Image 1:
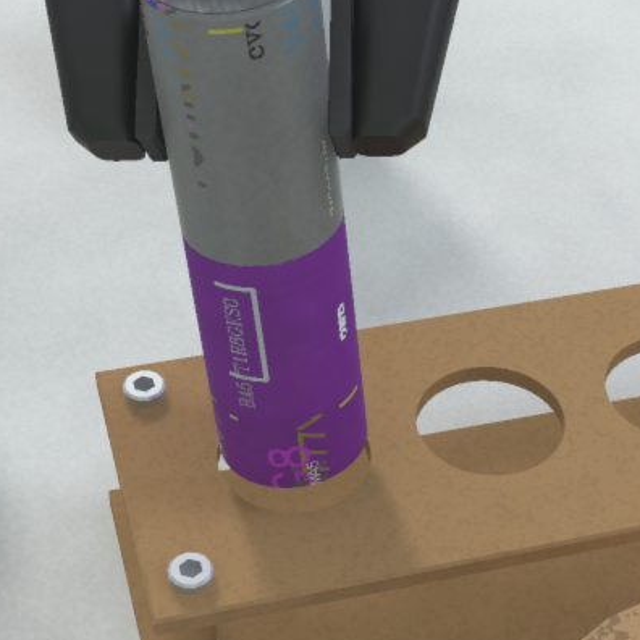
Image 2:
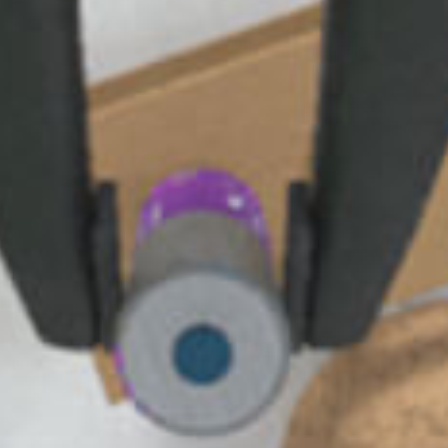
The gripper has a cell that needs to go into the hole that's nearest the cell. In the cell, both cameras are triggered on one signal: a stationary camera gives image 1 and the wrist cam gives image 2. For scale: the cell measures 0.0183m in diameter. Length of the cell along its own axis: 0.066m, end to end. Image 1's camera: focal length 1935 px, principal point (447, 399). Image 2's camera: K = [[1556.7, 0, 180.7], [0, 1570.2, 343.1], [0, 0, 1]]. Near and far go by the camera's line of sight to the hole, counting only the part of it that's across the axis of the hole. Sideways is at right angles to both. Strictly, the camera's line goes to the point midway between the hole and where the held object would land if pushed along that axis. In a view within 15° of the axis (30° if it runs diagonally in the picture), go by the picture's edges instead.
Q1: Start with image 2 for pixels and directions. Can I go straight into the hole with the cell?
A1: Not yet. Swing the cell's back end 4.2 deg right and 5.5 deg away from the camera, pivoting on its tip. Then push it straight in.
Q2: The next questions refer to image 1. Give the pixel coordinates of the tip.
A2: (293, 438)
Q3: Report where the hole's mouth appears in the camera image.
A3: (294, 454)
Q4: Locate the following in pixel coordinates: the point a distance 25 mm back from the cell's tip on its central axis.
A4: (271, 279)
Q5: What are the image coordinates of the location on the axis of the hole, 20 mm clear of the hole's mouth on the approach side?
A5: (293, 339)
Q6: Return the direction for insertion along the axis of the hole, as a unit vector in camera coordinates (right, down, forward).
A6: [-0.05, 0.70, 0.72]
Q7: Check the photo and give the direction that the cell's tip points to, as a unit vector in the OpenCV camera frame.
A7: [0.05, 0.74, 0.67]
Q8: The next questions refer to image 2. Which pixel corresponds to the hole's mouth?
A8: (199, 225)
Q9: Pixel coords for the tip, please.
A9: (202, 232)
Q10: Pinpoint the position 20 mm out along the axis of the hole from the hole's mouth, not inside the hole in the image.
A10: (215, 262)
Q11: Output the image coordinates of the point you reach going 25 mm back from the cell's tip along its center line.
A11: (202, 269)
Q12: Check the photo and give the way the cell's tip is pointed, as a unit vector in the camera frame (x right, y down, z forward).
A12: [0.01, -0.26, 0.97]
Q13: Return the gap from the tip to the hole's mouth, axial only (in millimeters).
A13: 3
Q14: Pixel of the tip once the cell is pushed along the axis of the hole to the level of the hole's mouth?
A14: (199, 226)
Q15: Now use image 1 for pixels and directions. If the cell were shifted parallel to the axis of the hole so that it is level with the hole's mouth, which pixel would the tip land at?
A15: (294, 455)
